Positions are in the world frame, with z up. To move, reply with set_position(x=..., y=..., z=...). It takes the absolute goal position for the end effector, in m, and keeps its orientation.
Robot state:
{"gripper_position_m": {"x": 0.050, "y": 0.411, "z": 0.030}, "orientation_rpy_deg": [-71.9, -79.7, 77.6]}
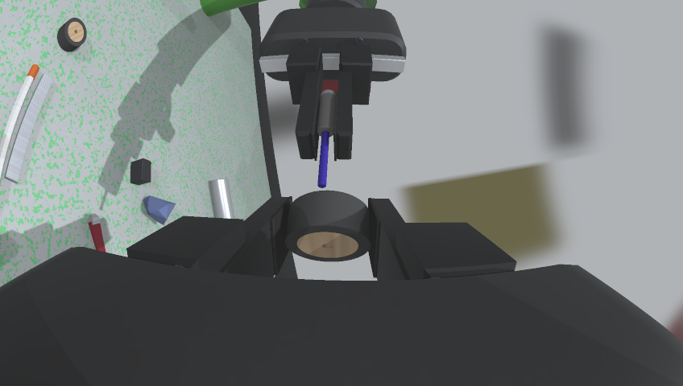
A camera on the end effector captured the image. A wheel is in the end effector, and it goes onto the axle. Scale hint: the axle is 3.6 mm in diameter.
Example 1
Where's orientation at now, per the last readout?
[-71.9, -79.7, 77.6]
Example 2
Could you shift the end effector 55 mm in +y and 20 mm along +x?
set_position(x=0.070, y=0.466, z=0.030)
